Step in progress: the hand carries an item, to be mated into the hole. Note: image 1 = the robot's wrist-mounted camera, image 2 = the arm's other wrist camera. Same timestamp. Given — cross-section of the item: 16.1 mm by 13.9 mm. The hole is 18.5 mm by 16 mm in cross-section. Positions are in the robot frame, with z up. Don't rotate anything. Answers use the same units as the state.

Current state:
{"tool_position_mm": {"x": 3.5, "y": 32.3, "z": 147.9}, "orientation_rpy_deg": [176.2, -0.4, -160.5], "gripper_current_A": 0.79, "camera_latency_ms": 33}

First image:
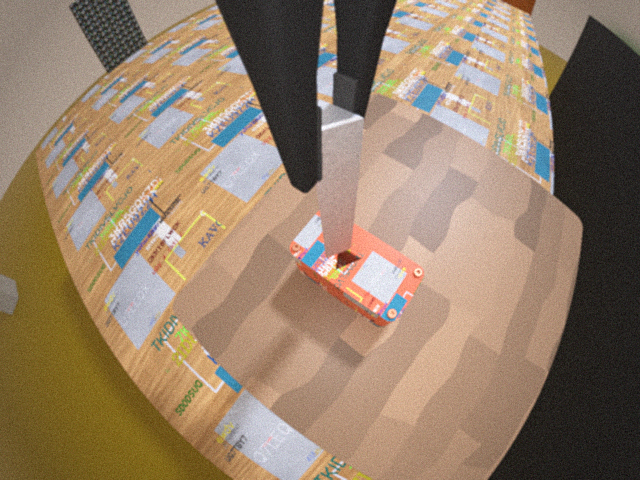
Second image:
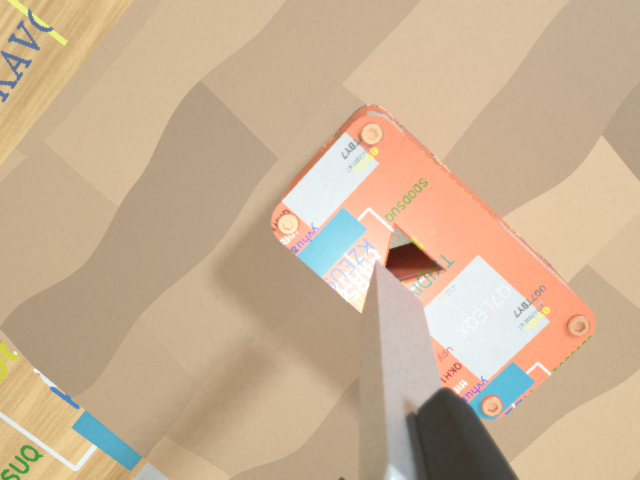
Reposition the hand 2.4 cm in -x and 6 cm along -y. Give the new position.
{"x": -20.5, "y": -27.7, "z": 147.9}
